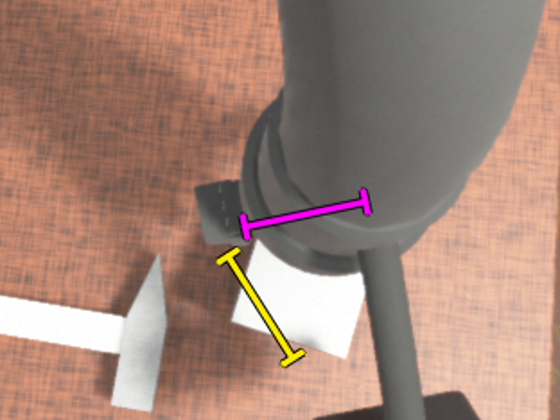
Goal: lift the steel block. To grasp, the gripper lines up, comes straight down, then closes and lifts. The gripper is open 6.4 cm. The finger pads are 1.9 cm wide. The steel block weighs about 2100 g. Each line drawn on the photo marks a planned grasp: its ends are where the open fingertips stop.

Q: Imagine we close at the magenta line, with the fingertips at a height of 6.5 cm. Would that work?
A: No.
